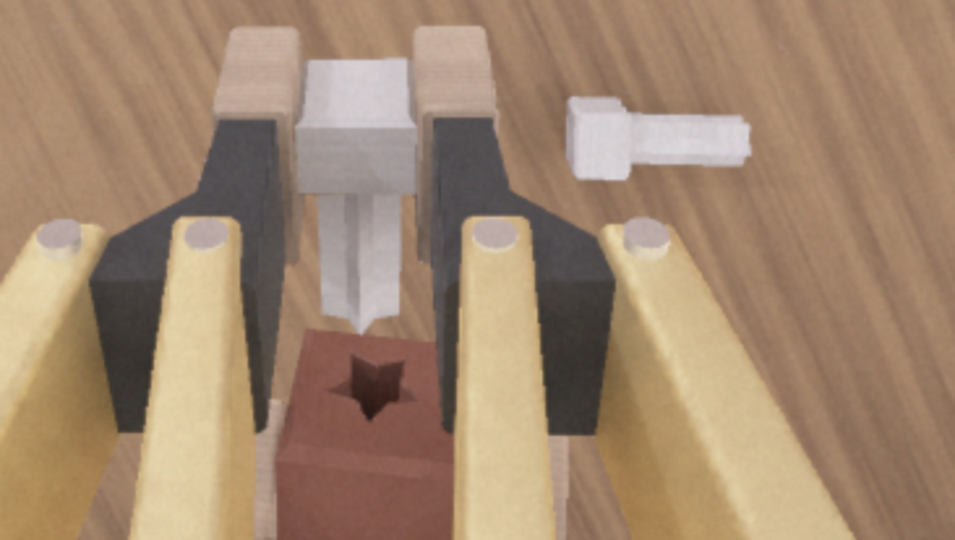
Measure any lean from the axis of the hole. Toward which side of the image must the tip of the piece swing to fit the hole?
Left
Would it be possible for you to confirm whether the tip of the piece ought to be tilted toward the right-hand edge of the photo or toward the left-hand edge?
It ought to be tilted toward the left-hand edge.
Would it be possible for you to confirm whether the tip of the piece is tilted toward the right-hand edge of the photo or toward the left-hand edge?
It is tilted toward the right-hand edge.
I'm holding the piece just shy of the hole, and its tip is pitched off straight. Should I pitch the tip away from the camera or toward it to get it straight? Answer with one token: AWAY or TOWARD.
TOWARD
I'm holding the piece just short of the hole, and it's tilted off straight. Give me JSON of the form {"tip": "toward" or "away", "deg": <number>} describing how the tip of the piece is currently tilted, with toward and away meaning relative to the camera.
{"tip": "away", "deg": 3}
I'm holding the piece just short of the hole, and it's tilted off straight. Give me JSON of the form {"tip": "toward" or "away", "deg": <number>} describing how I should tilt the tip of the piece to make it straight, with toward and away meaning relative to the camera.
{"tip": "toward", "deg": 3}
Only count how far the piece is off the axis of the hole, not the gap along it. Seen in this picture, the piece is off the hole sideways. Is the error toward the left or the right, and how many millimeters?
Toward the left, 2.4 mm
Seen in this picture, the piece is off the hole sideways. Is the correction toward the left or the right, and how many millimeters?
Toward the right, 2.4 mm
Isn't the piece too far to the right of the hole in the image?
No
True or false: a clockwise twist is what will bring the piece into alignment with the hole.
True
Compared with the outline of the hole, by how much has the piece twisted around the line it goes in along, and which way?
Anticlockwise, 6°.
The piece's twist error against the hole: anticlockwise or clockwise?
The twist error is anticlockwise.
